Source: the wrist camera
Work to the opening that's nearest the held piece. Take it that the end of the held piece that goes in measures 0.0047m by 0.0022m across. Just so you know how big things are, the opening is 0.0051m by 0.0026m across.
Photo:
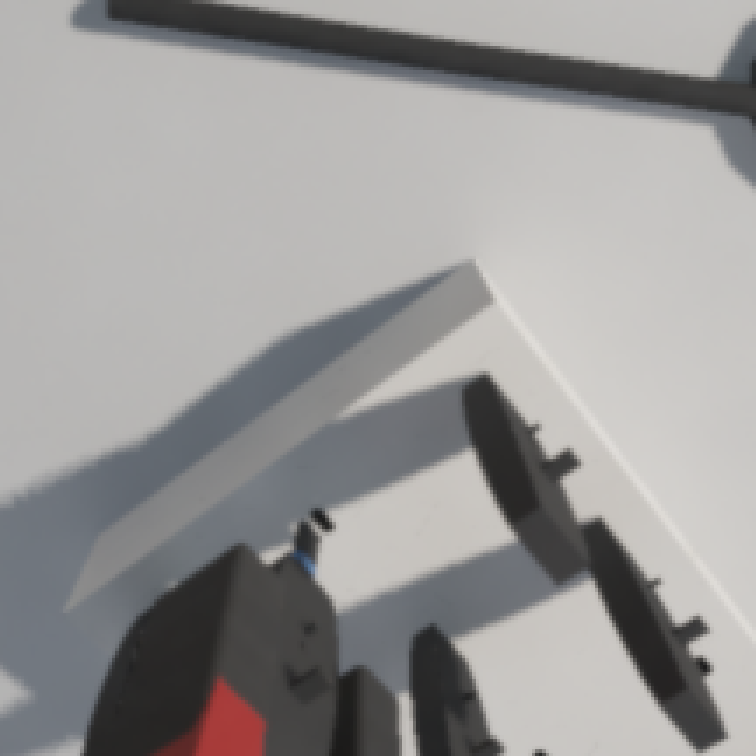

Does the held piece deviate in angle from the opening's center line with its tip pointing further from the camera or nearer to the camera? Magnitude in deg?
Further, 4°
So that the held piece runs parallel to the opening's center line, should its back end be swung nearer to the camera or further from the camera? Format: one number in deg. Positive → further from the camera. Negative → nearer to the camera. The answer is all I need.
4
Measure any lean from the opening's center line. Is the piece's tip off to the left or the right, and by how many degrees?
The right, 3°
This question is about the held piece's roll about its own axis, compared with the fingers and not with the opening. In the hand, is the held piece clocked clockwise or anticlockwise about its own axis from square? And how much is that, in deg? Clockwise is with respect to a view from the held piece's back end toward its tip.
Unclear from this view: somewhere between 16° clockwise and 16° anticlockwise. I'd look again from closer, or from another side.
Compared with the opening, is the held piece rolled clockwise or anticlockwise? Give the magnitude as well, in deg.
Can't tell exactly from this view: probably between 20° clockwise and 12° anticlockwise. I'd look again from closer, or from another side.
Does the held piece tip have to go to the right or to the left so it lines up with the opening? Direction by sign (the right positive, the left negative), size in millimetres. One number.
2
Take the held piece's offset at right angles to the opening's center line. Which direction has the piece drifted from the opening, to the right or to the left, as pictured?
It has drifted to the left.
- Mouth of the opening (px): (322, 520)
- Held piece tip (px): (309, 531)
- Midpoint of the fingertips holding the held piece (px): (280, 652)
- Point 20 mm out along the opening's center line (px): (319, 598)
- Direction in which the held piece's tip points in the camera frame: [0.03, -0.32, 0.95]
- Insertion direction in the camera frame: [-0.02, -0.38, 0.93]
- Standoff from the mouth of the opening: 3 mm
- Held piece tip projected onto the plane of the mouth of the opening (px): (309, 522)
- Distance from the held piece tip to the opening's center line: 2 mm
